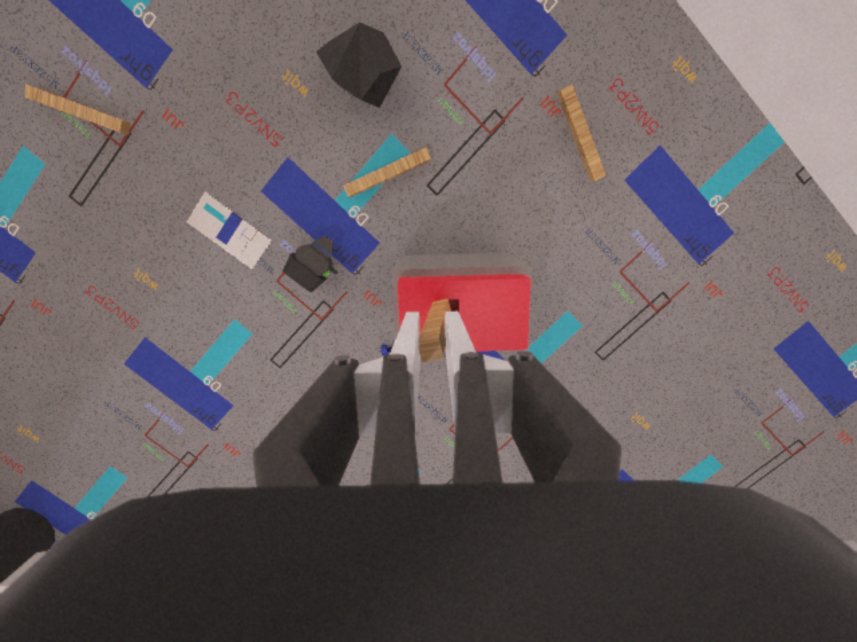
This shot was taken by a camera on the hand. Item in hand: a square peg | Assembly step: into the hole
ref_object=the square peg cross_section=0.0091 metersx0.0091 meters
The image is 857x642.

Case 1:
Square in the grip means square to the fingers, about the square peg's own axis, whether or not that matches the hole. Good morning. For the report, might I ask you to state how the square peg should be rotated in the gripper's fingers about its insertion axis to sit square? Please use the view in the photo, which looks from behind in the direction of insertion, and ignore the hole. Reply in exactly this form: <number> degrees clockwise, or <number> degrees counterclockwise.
13 degrees clockwise

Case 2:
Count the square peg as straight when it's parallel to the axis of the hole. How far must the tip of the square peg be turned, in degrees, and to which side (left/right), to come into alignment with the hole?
6 degrees, left

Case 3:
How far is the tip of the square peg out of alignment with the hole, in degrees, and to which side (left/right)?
6 degrees, right

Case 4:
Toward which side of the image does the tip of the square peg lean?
Right

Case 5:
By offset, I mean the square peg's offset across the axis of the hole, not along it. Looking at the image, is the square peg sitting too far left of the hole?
Yes

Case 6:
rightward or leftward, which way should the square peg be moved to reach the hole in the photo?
rightward

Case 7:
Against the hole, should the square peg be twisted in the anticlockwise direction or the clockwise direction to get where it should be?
clockwise

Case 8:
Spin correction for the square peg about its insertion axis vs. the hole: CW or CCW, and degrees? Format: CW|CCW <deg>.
CW 13

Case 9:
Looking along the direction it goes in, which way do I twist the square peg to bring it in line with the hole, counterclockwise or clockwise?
Twist it 13° clockwise.
